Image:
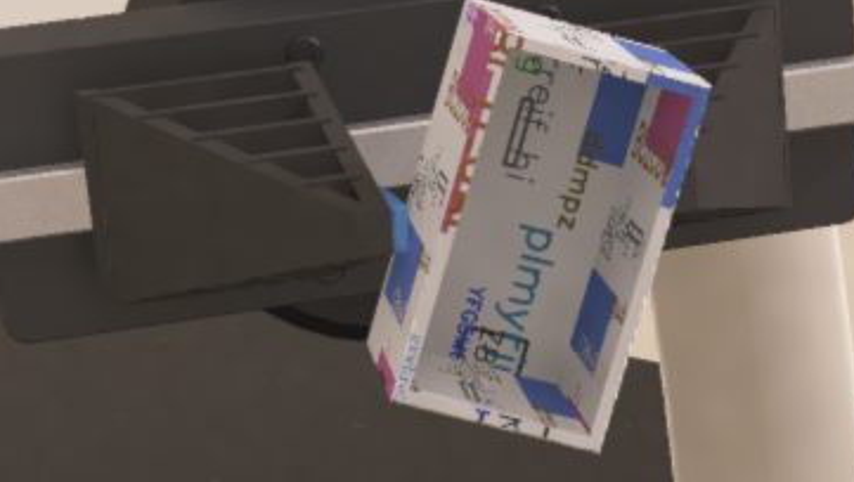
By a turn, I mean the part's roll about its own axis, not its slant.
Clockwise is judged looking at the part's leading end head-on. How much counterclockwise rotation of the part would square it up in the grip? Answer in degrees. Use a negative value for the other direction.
22
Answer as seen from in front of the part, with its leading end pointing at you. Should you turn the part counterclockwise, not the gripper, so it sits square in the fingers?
yes
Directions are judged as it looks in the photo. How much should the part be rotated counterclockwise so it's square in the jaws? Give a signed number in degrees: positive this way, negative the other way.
22
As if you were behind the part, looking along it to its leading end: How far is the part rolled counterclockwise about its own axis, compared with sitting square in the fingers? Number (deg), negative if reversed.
22
